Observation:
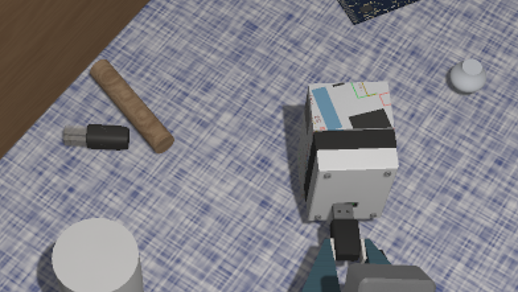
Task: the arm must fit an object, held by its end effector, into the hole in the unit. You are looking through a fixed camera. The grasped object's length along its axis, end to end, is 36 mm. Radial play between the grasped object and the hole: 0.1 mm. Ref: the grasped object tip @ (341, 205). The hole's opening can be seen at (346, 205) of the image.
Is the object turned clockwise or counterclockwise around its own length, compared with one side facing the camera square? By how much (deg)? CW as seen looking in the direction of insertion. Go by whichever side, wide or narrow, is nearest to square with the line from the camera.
Hard to tell from this view: probably between 31 degrees clockwise and 0 degrees. I'd look again from closer, or from another side.
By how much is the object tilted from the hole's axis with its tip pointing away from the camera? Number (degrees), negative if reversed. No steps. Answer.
1
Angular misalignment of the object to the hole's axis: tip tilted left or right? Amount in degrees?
Right, 1 degree
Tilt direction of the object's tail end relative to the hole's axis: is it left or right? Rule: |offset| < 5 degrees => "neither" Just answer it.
neither
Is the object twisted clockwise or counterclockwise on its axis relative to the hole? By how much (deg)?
Hard to tell from this view: somewhere between 18 degrees clockwise and 13 degrees counterclockwise. A closer look or another angle would help.
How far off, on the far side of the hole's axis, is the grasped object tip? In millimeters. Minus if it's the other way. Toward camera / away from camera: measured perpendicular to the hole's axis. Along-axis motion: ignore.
-0.9
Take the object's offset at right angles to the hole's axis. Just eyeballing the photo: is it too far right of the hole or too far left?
It's too far left.
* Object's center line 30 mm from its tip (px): (346, 249)
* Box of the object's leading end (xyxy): [331, 203, 352, 207]
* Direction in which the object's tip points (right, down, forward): [-0.03, -0.90, 0.43]
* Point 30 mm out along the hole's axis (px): (352, 249)
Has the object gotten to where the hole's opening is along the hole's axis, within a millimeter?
Yes
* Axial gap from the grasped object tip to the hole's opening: 0.2 mm
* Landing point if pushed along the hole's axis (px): (341, 204)
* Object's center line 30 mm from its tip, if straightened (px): (347, 249)
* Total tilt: 1 degree
